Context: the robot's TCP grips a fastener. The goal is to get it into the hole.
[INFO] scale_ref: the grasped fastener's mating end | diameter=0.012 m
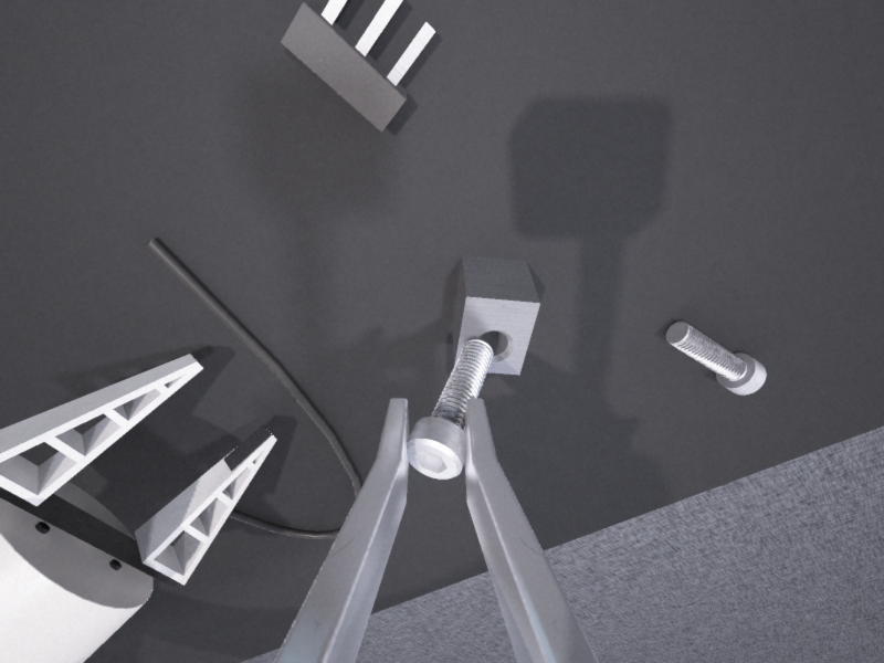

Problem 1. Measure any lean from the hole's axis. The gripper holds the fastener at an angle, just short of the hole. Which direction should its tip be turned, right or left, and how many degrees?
Left, 20 degrees
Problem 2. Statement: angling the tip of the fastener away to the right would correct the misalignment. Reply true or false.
false
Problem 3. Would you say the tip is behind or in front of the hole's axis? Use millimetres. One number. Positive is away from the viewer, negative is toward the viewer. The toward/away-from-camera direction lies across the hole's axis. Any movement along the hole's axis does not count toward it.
-2.4
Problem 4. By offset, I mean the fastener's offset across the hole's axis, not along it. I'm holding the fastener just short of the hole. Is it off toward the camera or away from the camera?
It's off toward the camera.
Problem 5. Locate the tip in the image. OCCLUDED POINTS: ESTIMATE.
(478, 350)
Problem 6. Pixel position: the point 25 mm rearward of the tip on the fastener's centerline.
(459, 397)
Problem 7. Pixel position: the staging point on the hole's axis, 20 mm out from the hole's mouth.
(498, 382)
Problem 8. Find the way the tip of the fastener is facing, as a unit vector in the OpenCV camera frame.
[0.33, -0.61, 0.72]
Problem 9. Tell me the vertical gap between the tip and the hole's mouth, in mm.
4.1
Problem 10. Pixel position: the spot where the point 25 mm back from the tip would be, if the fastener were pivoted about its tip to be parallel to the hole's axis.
(484, 397)
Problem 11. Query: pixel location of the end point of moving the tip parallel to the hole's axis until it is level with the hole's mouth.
(478, 344)
